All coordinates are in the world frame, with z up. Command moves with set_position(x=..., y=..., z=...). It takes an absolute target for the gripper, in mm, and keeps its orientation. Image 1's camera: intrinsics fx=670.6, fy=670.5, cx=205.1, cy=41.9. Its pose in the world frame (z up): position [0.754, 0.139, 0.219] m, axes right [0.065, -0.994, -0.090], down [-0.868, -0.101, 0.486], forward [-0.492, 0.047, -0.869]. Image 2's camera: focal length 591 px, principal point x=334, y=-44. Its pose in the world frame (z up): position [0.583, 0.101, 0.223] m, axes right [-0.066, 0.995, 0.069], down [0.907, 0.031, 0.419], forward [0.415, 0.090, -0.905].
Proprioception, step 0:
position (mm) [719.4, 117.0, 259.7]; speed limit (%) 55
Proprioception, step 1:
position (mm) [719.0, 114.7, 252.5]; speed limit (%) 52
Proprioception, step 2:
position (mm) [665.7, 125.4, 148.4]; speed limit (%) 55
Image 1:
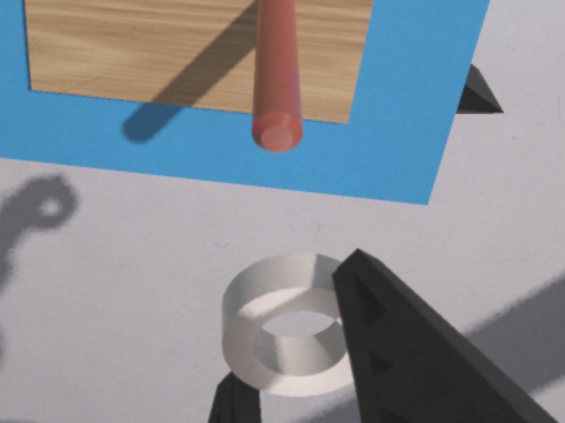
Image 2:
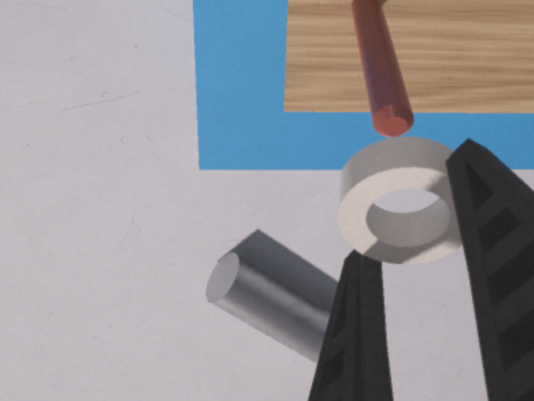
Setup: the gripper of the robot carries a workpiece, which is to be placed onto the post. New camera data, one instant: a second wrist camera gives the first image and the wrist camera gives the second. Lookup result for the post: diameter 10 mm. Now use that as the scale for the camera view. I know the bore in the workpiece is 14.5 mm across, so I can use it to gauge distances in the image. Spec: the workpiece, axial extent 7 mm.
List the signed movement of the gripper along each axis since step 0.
[-53.7, 8.4, -111.3]
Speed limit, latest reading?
55%
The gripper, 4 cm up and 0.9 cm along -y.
set_position(x=665.7, y=116.4, z=188.4)
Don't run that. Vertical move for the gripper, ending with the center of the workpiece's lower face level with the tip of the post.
set_position(x=665.7, y=125.4, z=119.6)
